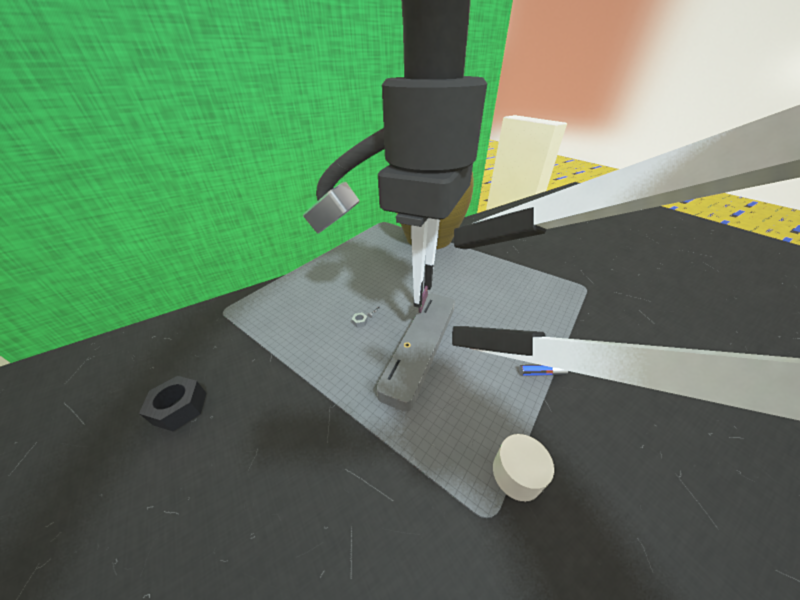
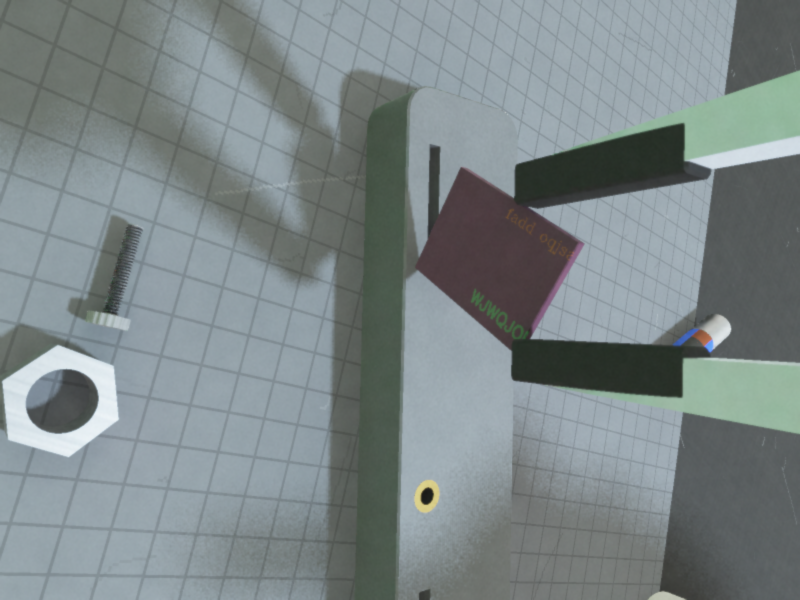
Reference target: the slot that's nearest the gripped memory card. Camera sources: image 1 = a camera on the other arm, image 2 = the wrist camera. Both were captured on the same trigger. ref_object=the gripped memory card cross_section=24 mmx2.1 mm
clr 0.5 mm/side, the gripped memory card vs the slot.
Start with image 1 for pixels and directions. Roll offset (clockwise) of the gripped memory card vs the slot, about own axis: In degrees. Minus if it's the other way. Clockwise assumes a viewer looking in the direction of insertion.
0.0
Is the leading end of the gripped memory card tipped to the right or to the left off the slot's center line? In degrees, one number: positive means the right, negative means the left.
2.2
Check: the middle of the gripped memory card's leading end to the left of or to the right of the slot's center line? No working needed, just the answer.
left
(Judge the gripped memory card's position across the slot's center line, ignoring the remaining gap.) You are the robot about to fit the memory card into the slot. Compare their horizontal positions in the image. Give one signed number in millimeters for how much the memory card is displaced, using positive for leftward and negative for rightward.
+5 mm
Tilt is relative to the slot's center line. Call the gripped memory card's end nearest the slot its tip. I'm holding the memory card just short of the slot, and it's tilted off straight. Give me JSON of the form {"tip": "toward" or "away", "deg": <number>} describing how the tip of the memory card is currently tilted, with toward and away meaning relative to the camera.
{"tip": "away", "deg": 34.7}
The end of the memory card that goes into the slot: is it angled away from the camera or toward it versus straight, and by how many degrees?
Away from the camera, 34.7°
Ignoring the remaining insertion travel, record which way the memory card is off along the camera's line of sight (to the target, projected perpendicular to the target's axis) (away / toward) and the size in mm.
Toward, 4 mm
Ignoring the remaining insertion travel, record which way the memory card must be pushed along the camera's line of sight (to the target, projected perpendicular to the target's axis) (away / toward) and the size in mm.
Away, 4 mm
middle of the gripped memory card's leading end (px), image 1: (423, 303)
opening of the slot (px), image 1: (428, 306)
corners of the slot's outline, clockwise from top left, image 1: (430, 299), (432, 300), (425, 313), (423, 312)
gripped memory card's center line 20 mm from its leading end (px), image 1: (423, 299)
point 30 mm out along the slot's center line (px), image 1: (429, 286)
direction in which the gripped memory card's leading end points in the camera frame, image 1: [0.11, 0.27, 0.96]
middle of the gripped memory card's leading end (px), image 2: (439, 218)
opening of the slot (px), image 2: (433, 199)
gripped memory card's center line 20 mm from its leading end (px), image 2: (503, 267)
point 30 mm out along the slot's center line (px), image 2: (536, 176)
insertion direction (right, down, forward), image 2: [-0.60, 0.02, 0.80]
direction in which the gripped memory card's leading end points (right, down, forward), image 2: [-0.58, -0.55, 0.60]
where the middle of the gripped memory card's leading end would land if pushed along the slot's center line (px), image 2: (419, 222)
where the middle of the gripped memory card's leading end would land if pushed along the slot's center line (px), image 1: (423, 308)
